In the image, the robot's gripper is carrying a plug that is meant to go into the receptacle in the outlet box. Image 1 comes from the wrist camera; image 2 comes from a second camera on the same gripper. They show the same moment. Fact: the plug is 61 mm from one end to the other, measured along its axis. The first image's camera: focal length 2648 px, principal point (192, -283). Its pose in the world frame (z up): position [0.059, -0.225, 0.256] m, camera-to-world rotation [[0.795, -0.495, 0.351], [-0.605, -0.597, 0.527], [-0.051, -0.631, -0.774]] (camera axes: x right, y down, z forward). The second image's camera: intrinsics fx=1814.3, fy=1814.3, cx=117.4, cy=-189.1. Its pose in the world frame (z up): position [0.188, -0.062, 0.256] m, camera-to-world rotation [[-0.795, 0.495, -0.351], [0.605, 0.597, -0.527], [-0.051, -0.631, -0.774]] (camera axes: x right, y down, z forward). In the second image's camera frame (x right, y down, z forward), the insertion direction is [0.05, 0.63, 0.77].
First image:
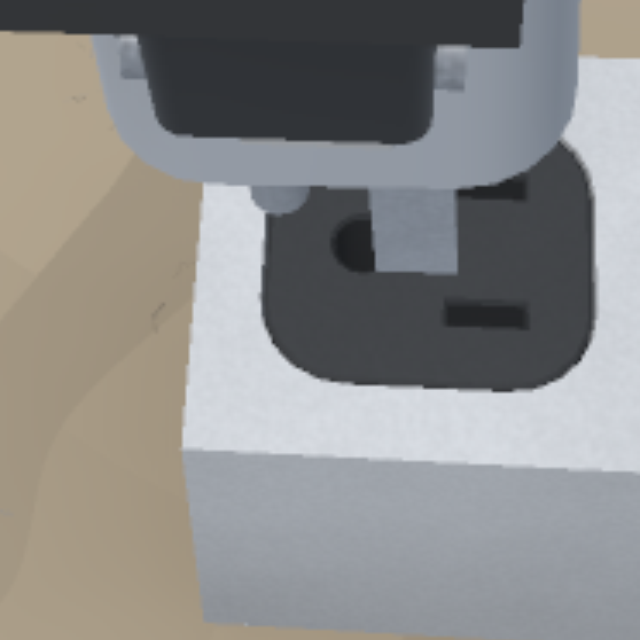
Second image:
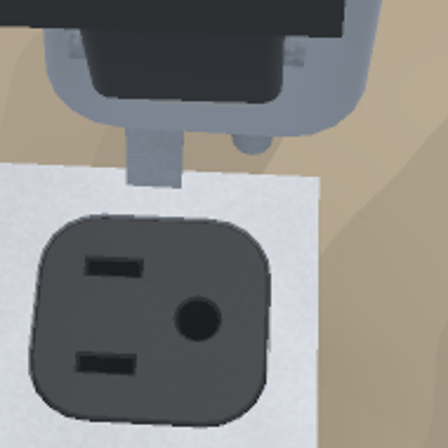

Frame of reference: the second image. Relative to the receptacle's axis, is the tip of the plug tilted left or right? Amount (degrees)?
left, 2°

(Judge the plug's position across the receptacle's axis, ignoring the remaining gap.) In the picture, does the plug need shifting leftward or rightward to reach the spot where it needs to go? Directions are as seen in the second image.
It needs shifting leftward.

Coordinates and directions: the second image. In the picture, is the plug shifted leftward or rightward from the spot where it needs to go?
It's shifted rightward.

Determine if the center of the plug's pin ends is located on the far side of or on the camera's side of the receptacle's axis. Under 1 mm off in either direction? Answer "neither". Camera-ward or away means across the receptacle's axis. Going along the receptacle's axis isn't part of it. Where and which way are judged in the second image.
far side
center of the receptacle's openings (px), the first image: (429, 246)
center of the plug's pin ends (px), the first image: (353, 192)
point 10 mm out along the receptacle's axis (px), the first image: (431, 191)
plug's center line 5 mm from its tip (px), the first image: (350, 160)
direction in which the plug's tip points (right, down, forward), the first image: [0.09, 0.63, 0.77]
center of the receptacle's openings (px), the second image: (150, 316)
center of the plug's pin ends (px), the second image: (201, 135)
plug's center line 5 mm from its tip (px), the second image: (202, 114)
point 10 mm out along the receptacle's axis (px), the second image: (147, 281)
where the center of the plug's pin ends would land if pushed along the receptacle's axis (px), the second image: (204, 242)
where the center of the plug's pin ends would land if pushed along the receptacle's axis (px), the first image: (355, 348)
